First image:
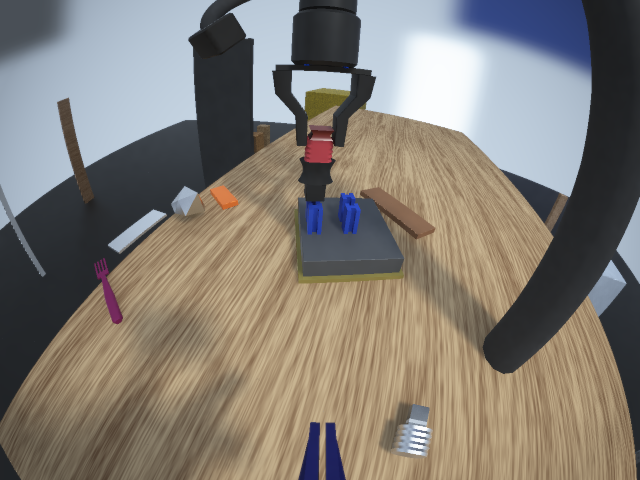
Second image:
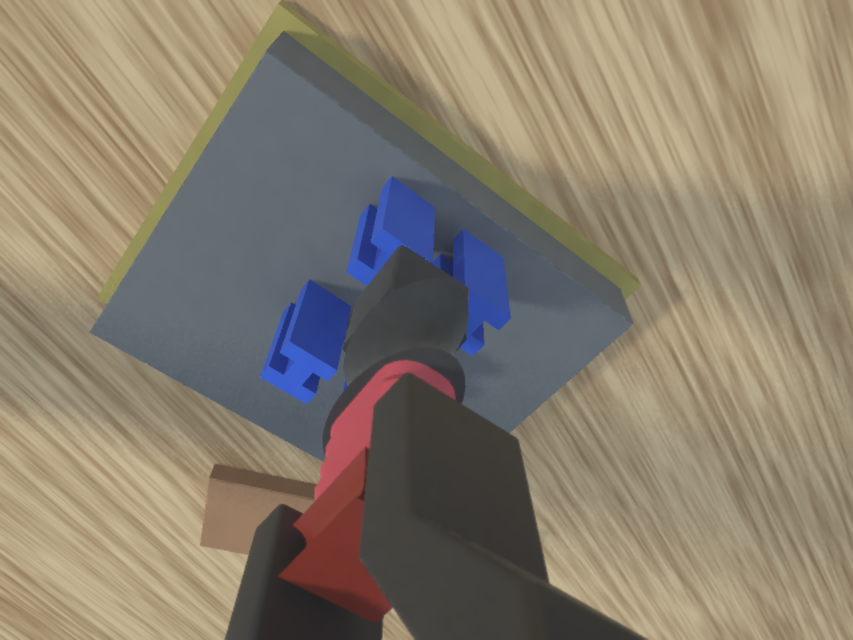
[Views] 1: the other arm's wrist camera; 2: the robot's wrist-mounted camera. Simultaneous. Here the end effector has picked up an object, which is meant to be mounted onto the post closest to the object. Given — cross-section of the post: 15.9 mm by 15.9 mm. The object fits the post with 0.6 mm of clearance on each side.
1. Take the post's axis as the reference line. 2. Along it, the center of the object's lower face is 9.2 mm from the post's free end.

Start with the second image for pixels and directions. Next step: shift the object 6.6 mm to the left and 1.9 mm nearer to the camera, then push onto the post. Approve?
Not yet. Tilt the object's back end 3° to the right, pivoting on its leading end. Twist it 2° clockwise, as seen from its back end. Then make that move, and slide it straight on.
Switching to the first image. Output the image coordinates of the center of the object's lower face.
[313, 196]
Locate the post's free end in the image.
[315, 206]
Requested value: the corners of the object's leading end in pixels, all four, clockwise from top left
[303, 192], [321, 192], [324, 201], [305, 201]
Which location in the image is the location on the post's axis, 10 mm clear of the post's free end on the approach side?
[316, 198]
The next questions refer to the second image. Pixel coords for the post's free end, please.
[389, 268]
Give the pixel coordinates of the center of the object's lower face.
[412, 295]
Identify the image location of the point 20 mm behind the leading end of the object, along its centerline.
[404, 341]
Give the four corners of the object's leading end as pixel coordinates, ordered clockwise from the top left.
[401, 242], [471, 289], [422, 344], [354, 302]
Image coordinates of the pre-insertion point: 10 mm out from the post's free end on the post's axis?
[386, 287]
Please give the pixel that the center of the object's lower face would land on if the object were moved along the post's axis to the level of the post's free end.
[413, 277]
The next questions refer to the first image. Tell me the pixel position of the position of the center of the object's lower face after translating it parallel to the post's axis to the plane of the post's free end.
[313, 203]
